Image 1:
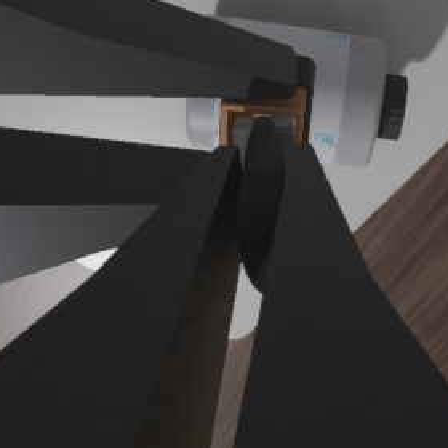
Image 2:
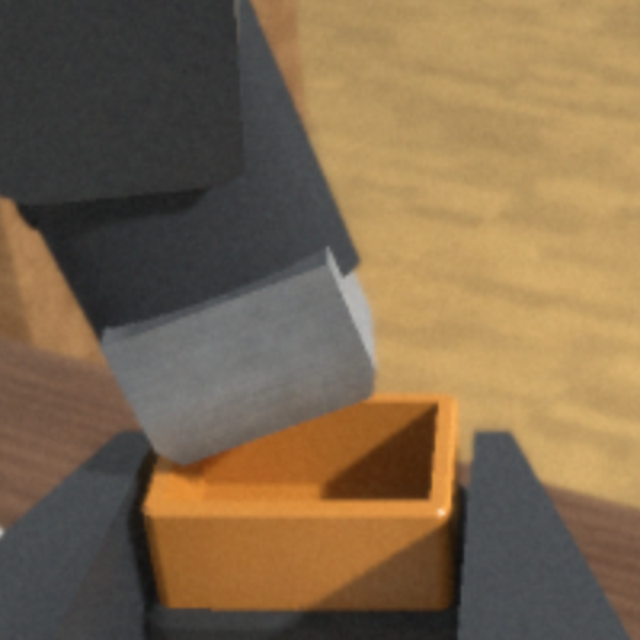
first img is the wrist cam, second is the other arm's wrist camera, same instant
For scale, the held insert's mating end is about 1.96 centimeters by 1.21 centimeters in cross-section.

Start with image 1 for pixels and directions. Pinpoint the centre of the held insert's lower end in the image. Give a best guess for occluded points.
[267, 157]
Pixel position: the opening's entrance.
[259, 156]
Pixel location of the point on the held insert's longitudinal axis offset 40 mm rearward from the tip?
[263, 221]
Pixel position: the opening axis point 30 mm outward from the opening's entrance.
[241, 243]
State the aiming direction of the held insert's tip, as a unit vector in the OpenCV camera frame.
[-0.07, -0.32, 0.95]
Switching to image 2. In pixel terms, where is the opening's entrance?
[305, 448]
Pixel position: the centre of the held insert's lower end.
[278, 402]
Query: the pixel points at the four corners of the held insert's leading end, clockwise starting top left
[190, 407], [368, 342], [372, 397], [182, 466]
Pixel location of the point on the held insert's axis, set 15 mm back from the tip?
[204, 250]
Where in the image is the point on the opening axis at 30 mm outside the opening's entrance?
[270, 120]
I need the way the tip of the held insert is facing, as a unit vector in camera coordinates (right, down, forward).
[0.33, 0.78, 0.53]
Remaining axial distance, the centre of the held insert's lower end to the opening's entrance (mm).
3.4 mm
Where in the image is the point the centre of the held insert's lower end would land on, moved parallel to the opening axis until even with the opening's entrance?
[282, 434]
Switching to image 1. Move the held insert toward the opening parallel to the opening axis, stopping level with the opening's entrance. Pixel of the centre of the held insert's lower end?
[269, 148]
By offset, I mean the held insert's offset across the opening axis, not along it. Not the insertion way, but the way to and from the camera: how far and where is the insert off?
2.6 mm too close to the camera
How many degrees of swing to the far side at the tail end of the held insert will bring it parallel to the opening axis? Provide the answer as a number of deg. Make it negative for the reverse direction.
19
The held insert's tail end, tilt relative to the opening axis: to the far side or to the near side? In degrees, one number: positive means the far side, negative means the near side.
-19
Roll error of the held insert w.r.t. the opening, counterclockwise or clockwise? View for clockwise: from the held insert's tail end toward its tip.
Counterclockwise
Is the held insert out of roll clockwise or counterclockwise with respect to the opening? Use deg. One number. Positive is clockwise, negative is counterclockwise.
-8
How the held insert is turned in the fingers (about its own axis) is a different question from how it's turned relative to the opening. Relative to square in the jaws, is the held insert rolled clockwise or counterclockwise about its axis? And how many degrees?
Counterclockwise, 1°
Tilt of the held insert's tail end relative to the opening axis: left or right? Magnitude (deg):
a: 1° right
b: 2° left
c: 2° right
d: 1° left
c
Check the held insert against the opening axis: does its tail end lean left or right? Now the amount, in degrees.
Right, 2°
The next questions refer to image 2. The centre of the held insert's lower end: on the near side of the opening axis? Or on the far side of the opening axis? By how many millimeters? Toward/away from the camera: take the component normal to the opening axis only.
Far side, 2.5 mm
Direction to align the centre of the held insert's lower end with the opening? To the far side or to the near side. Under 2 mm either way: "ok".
Near side
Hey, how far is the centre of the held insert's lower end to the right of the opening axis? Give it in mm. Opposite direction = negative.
-1.9
